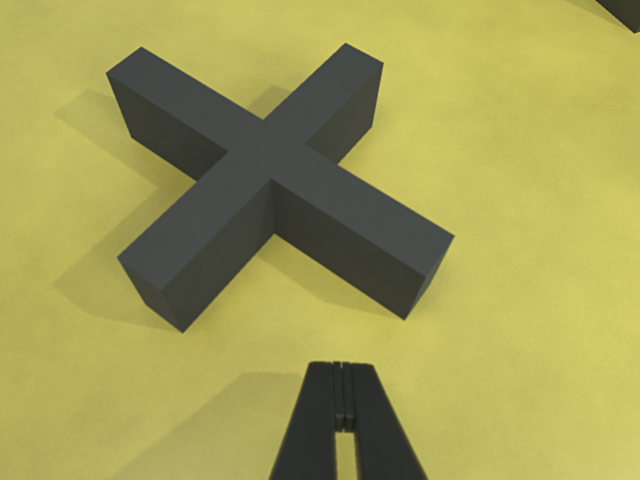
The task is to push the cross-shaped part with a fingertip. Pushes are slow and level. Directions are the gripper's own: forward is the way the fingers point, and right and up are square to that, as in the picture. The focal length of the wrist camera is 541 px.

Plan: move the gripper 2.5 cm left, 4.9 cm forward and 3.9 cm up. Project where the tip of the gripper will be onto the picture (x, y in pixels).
(266, 173)

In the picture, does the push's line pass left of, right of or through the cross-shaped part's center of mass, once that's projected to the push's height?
Through it

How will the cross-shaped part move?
It slides along with almost no turn.
